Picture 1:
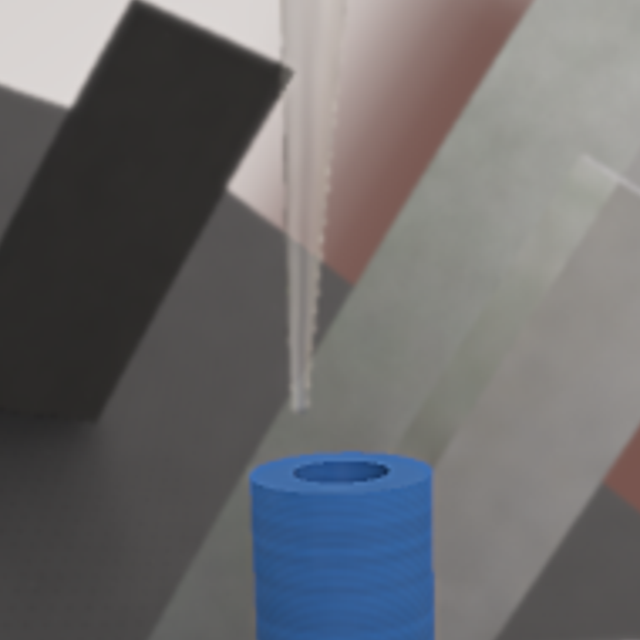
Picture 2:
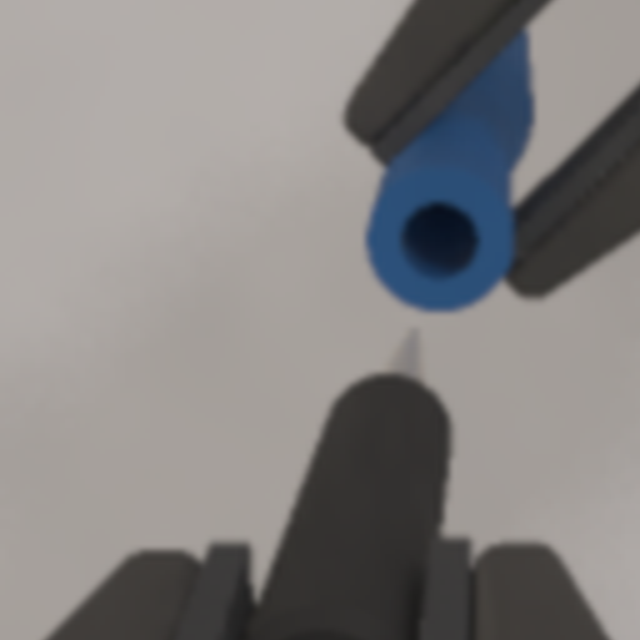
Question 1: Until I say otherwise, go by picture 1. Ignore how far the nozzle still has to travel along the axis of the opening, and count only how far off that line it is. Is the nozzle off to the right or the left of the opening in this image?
The left
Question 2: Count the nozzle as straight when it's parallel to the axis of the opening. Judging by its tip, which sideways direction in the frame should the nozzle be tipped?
Right
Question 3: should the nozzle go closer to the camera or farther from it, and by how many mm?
closer to the camera, 8 mm
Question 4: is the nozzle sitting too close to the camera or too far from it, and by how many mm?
too far from the camera, 8 mm
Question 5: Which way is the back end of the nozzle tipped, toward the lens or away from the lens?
Toward the lens
